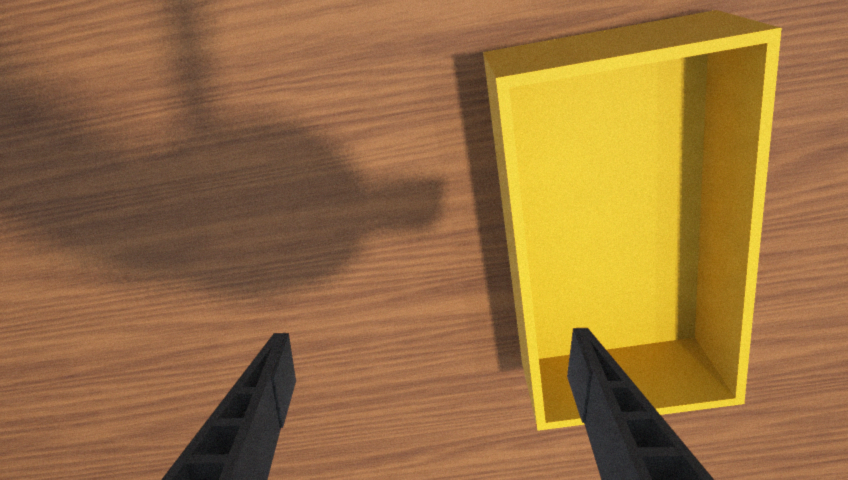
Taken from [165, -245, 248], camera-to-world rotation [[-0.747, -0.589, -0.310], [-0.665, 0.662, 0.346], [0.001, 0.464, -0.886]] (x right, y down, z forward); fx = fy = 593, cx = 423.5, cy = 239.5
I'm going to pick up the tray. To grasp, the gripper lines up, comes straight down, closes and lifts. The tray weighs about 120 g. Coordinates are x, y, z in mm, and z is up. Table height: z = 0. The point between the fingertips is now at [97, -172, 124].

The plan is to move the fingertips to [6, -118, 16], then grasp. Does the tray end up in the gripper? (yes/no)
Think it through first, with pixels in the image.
Open fingertips: [418, 380] and [563, 378]
Their height above the table: 16 mm
Way in: a finger hits the tray at [578, 424].
Answer: no
